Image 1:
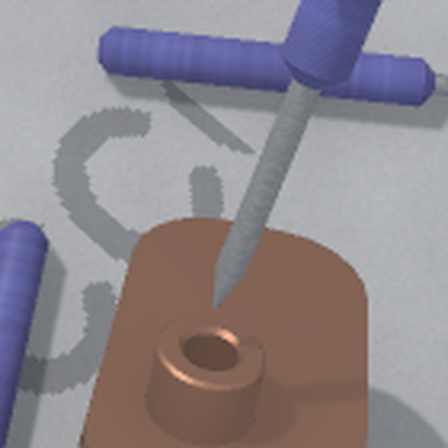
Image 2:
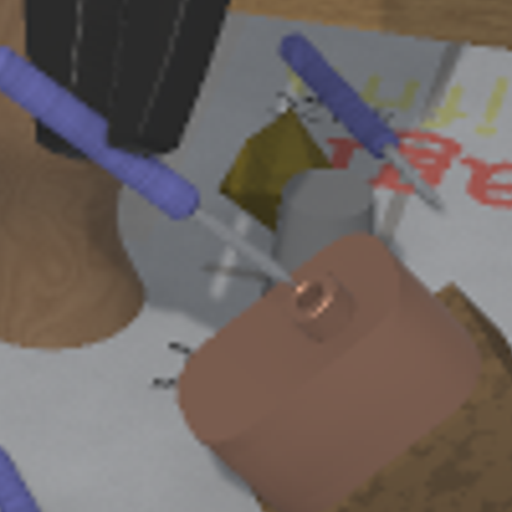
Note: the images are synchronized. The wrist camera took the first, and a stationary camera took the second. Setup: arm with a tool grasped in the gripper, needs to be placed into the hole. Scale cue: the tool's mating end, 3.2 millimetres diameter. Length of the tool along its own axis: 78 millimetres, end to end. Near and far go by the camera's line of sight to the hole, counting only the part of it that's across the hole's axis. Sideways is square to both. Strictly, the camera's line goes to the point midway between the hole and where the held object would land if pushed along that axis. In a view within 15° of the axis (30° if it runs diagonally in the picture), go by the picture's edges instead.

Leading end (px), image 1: (214, 307)
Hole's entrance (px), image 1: (211, 348)
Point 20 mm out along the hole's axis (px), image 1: (244, 186)
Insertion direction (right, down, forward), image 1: [-0.16, 0.92, 0.35]
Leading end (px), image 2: (293, 284)
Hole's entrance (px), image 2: (308, 294)
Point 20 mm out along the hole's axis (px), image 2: (249, 237)
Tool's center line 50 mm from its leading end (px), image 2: (100, 140)
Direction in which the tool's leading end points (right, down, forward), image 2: [0.77, 0.53, 0.35]
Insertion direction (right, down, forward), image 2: [0.63, 0.54, 0.55]
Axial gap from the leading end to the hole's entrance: 4.7 mm
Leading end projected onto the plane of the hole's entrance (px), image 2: (307, 297)
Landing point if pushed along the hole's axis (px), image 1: (207, 344)
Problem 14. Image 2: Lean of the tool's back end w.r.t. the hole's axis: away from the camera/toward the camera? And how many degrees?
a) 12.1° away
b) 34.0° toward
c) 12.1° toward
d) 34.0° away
a
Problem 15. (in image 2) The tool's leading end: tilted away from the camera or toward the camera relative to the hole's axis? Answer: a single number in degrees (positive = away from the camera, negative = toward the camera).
-12.1
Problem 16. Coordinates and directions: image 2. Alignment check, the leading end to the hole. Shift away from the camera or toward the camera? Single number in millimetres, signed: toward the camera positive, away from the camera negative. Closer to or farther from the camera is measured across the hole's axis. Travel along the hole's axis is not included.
-0.4
